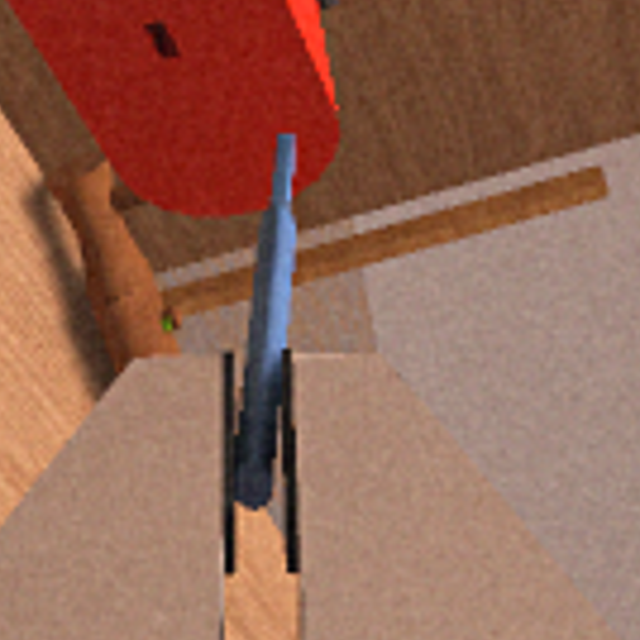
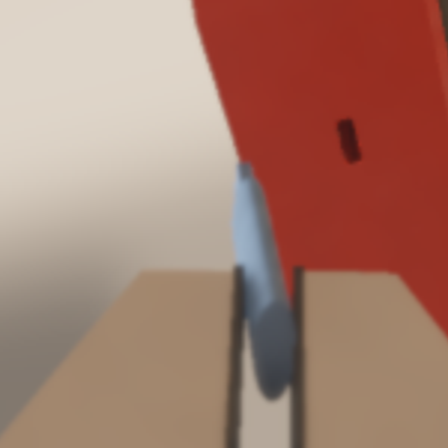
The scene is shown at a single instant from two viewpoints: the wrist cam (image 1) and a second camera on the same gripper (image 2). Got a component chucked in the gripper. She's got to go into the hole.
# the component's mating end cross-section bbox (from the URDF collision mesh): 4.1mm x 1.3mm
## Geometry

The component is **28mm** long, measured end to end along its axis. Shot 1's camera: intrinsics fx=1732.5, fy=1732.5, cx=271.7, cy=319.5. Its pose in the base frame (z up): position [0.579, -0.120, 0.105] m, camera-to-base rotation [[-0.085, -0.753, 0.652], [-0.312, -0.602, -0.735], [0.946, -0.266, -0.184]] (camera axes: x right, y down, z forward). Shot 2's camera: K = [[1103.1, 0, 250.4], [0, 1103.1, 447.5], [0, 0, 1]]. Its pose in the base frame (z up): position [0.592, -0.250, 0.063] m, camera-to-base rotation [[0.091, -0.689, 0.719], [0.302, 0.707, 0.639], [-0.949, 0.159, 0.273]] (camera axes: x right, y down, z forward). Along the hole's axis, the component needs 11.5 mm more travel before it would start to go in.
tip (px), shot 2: [242, 185]
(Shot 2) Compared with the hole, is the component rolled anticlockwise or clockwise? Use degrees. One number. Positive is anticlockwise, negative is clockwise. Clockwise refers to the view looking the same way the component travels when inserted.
-18.3
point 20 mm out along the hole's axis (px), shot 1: [184, 244]
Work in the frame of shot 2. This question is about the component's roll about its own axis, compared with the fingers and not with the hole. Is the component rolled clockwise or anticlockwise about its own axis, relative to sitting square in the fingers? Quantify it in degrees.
clockwise, 0.7°
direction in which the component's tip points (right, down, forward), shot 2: [-0.08, -0.57, 0.82]
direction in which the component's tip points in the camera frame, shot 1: [0.08, -0.85, 0.52]
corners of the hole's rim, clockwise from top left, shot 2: [335, 121], [351, 117], [362, 162], [347, 165]
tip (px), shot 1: [285, 149]
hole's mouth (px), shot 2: [349, 142]
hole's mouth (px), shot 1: [162, 42]
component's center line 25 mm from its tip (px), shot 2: [270, 330]
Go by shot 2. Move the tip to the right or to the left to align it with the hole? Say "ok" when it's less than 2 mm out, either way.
right
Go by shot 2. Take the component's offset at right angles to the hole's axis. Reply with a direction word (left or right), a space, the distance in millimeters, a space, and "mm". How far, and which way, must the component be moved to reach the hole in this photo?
right 8.2 mm
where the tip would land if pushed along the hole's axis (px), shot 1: [267, 38]
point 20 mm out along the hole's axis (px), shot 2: [335, 247]
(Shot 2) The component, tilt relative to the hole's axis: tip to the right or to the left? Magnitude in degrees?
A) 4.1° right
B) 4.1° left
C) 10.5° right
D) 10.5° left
D
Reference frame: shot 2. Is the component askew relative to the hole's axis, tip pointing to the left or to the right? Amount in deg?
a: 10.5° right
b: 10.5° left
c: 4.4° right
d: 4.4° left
b
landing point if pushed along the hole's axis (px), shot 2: [258, 130]
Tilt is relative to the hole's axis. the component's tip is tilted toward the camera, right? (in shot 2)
no
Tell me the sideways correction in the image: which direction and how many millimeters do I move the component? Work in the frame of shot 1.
Left, 8.1 mm
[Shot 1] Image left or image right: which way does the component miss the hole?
Image right
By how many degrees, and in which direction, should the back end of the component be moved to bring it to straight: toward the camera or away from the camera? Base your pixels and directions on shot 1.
3.1°, toward the camera
